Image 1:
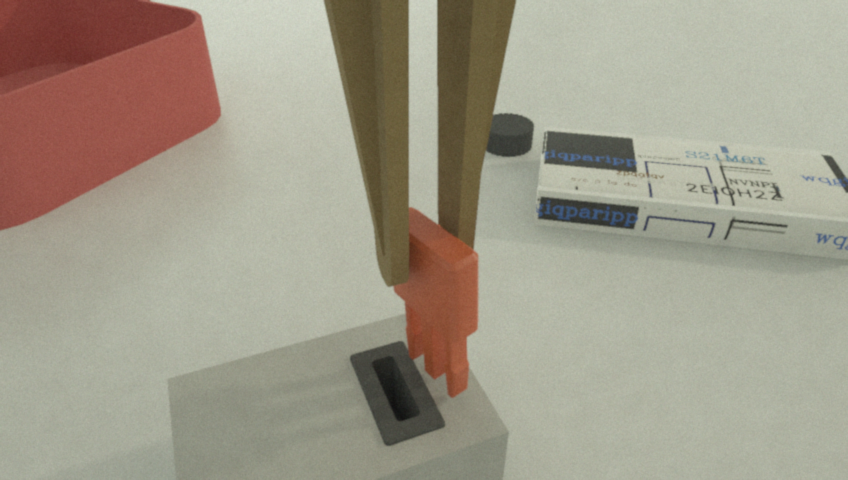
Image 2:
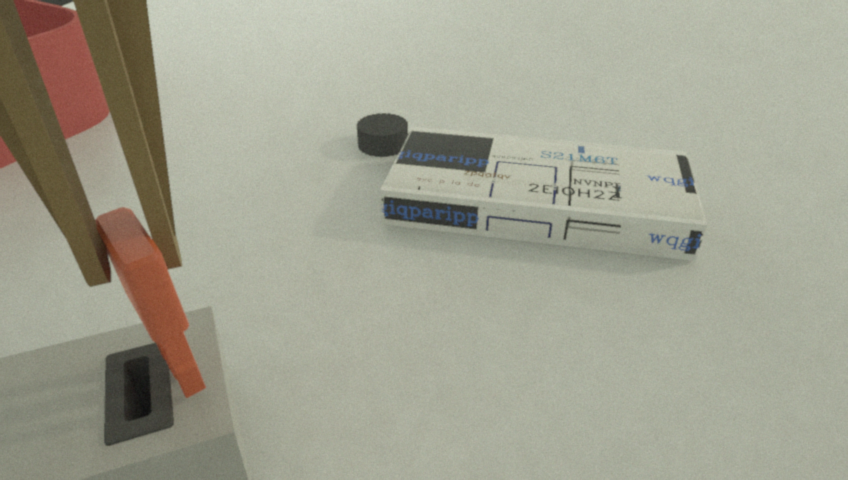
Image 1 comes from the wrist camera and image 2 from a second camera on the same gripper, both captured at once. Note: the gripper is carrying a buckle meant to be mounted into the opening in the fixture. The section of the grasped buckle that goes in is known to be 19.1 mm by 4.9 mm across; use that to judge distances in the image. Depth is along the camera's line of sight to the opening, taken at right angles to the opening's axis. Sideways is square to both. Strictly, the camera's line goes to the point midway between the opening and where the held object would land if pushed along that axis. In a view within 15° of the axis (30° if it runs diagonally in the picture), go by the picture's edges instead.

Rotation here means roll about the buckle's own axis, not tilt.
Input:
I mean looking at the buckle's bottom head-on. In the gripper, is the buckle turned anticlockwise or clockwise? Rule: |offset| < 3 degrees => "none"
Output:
Clockwise
